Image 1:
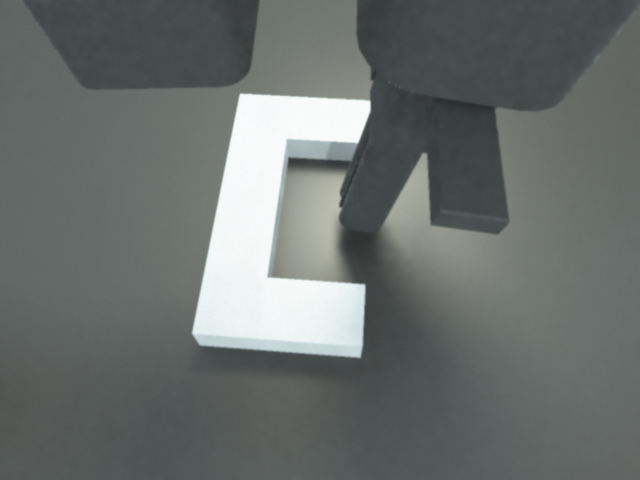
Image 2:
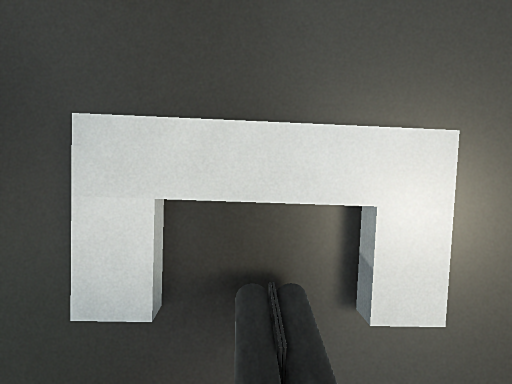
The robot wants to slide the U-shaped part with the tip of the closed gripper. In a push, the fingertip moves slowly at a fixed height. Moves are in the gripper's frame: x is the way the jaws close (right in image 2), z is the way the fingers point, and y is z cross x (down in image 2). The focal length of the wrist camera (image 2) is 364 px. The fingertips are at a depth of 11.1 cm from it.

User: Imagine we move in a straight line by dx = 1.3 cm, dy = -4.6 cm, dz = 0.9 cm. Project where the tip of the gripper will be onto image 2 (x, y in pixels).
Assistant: [316, 153]

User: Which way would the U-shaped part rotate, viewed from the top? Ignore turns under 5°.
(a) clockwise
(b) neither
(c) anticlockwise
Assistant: c

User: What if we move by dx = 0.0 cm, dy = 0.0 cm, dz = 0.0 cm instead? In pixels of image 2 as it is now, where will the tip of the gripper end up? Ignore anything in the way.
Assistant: [270, 308]

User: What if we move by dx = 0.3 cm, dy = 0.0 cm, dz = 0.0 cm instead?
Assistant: [279, 308]
